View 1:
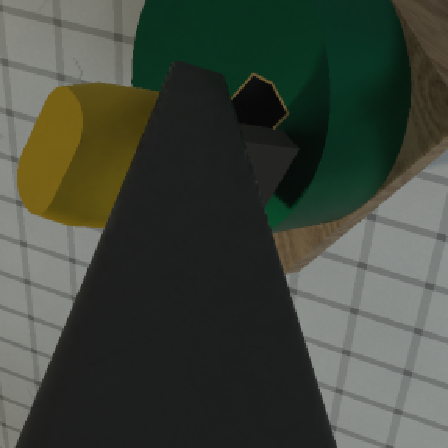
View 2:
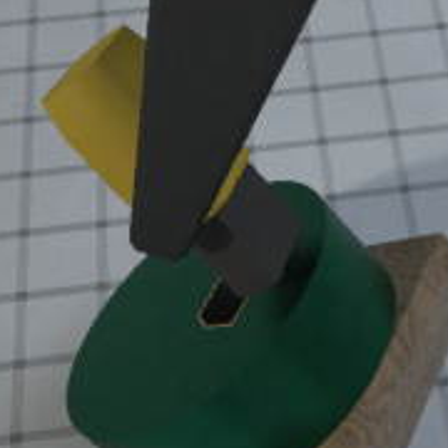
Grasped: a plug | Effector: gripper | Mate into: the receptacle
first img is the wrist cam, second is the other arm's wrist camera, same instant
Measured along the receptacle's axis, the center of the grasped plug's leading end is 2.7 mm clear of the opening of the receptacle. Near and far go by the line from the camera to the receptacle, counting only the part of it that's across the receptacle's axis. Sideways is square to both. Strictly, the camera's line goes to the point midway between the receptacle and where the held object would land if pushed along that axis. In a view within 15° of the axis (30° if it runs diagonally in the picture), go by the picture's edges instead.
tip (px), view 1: (262, 173)
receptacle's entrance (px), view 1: (247, 118)
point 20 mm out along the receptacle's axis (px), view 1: (151, 127)
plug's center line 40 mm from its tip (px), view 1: (52, 151)
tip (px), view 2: (270, 264)
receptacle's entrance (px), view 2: (235, 283)
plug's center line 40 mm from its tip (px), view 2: (86, 65)
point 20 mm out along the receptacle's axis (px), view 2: (151, 199)
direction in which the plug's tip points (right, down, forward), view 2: [0.61, 0.73, 0.31]
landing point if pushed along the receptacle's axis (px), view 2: (281, 275)
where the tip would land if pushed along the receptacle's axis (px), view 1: (274, 171)
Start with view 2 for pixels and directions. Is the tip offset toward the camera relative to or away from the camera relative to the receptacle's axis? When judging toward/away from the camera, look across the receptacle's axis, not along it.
toward
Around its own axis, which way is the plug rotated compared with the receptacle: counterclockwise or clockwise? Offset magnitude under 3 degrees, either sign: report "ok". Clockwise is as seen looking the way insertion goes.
counterclockwise
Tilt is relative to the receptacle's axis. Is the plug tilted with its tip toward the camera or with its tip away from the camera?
It's tilted 10° with its tip toward the camera.
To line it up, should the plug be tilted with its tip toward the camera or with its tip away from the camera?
Tilt it 10° with its tip away from the camera.
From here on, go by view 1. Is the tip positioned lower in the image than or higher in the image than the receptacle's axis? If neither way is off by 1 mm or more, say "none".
lower
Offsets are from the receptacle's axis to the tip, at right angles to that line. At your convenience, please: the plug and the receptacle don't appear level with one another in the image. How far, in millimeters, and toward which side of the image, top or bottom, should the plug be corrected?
Toward the top, 9 mm
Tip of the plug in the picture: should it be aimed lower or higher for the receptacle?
higher
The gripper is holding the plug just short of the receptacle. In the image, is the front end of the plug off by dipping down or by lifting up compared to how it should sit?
down
